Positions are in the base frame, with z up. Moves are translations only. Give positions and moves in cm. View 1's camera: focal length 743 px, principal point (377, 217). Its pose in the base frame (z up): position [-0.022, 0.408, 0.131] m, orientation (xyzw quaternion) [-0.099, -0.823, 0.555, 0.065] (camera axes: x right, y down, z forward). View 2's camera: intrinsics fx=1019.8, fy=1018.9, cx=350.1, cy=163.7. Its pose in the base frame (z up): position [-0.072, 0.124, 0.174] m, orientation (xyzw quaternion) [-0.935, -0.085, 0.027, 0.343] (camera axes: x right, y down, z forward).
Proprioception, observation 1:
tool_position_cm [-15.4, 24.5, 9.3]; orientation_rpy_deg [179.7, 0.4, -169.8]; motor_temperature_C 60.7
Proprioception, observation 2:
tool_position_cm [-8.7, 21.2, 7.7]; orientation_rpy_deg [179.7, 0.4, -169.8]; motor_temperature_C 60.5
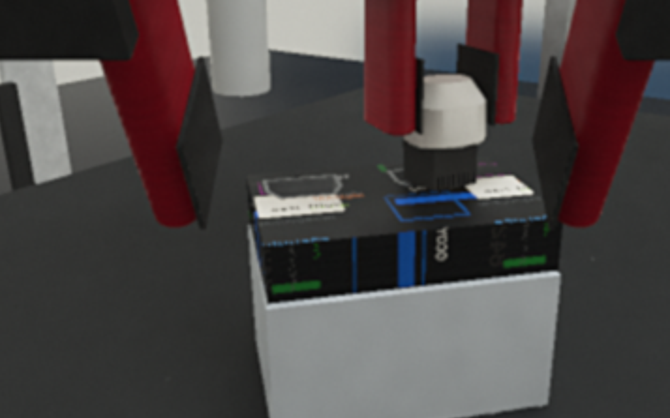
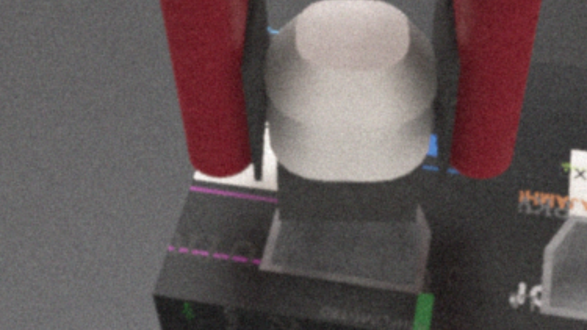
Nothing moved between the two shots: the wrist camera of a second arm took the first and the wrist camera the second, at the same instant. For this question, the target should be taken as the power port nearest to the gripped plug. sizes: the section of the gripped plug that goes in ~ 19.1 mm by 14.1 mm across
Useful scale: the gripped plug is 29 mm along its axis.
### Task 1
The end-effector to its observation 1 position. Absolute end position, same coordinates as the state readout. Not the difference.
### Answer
[-15.4, 24.5, 9.3]
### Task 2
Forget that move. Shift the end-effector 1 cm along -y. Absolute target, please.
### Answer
[-8.7, 20.2, 7.7]
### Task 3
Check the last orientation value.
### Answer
[179.7, 0.4, -169.8]
